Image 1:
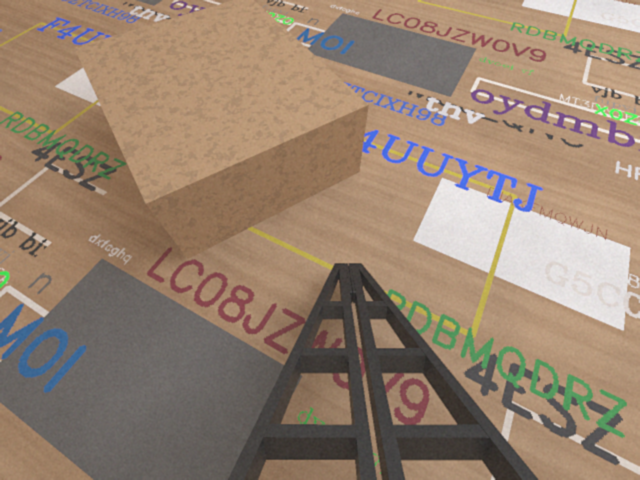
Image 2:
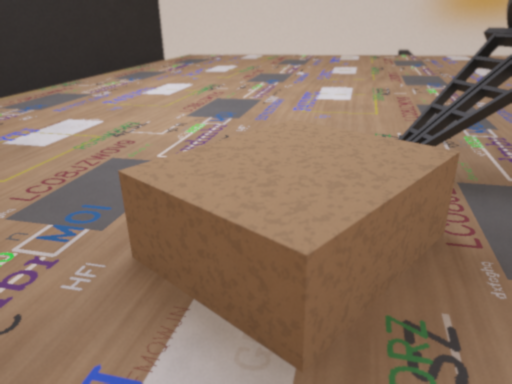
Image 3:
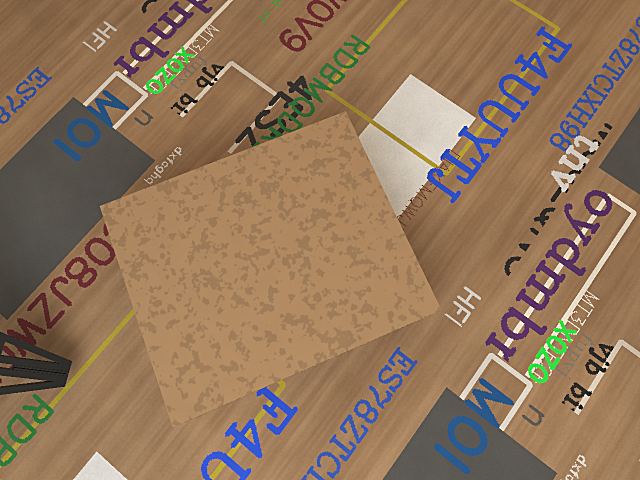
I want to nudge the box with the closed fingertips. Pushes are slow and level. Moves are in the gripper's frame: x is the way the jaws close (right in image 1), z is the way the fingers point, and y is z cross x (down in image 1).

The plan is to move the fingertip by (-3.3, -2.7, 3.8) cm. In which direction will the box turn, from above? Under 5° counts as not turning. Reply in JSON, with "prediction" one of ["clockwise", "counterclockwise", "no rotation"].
{"prediction": "no rotation"}
